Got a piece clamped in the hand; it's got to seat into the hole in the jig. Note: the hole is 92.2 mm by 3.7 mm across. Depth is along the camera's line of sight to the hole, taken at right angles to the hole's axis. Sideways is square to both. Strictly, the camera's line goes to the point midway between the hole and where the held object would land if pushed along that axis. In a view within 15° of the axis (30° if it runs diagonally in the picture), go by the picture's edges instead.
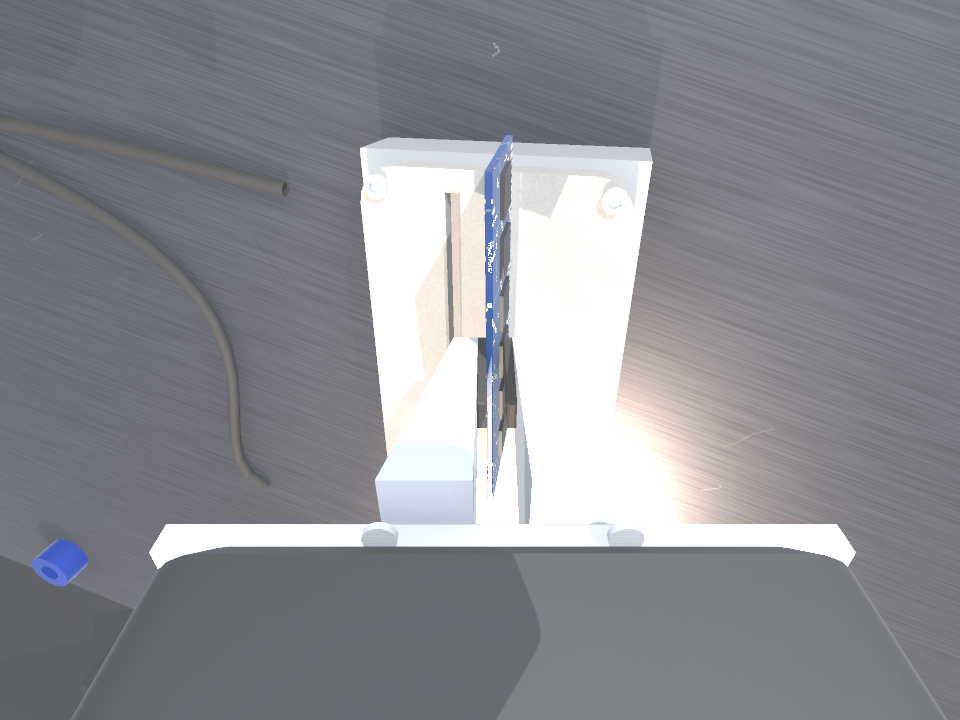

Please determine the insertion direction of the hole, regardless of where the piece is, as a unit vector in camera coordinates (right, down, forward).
[0.22, -0.49, 0.84]
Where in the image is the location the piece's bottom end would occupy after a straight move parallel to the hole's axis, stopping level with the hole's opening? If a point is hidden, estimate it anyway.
[510, 297]
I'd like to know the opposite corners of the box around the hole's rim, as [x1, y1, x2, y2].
[444, 194, 462, 460]
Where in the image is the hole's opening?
[454, 345]
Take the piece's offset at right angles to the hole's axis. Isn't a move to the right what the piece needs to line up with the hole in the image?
No
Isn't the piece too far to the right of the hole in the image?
Yes
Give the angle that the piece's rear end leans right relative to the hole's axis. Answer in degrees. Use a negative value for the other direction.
5
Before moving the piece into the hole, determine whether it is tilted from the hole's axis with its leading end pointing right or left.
left
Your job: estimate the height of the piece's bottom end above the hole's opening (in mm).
5.7 mm
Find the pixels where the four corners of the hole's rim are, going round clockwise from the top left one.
[444, 194], [457, 195], [462, 460], [452, 458]
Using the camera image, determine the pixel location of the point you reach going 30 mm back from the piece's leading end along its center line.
[490, 366]
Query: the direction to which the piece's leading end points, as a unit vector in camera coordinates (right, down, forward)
[0.16, -0.56, 0.81]
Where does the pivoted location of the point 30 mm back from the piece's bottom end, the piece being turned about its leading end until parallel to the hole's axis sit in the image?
[482, 356]
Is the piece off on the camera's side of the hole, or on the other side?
the camera's side
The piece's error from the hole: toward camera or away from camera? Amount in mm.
Toward camera, 23.3 mm.
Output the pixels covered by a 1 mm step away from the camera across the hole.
2.7
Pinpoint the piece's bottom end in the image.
[506, 305]
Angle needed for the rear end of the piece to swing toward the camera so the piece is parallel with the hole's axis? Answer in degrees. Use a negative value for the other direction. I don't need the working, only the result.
3
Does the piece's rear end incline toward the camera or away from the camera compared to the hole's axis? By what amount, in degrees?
away, 3 degrees
